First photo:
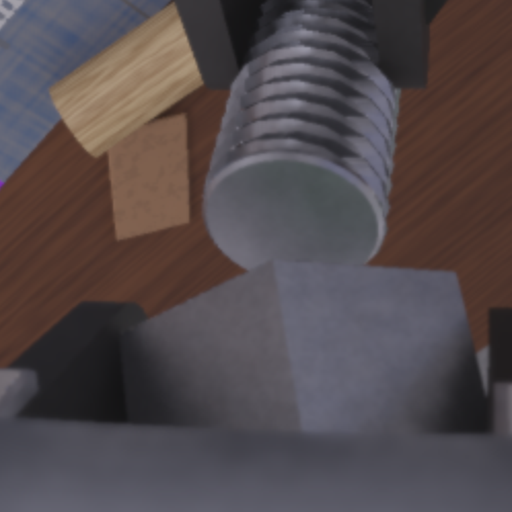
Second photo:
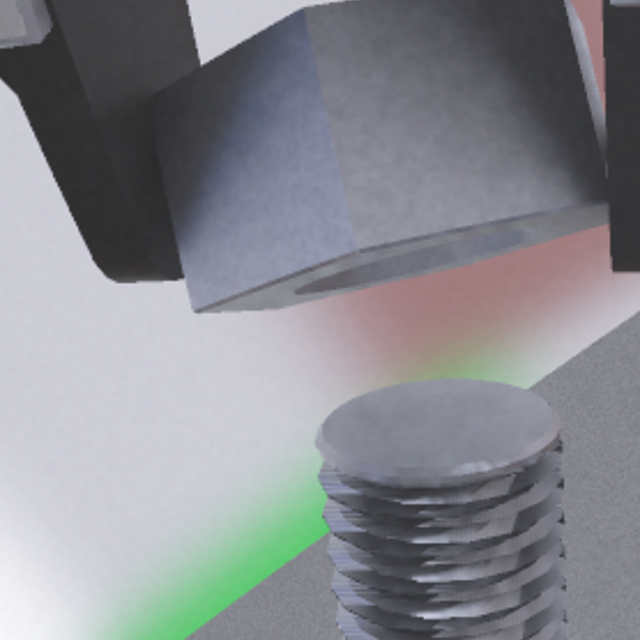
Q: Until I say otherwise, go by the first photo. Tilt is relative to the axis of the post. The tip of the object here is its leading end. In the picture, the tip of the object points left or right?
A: left
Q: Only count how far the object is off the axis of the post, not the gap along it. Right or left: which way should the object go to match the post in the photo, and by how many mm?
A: Left, 2.5 mm
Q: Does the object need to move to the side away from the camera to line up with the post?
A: No
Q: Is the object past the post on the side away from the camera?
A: Yes
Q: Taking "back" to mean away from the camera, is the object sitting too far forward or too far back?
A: too far back
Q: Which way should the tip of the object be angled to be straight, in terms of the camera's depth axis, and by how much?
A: Away from the camera, 14°
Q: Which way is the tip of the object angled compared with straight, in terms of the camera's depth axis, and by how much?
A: Toward the camera, 14°
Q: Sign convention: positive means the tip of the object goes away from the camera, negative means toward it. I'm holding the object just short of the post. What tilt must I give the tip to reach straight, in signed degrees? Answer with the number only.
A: 14
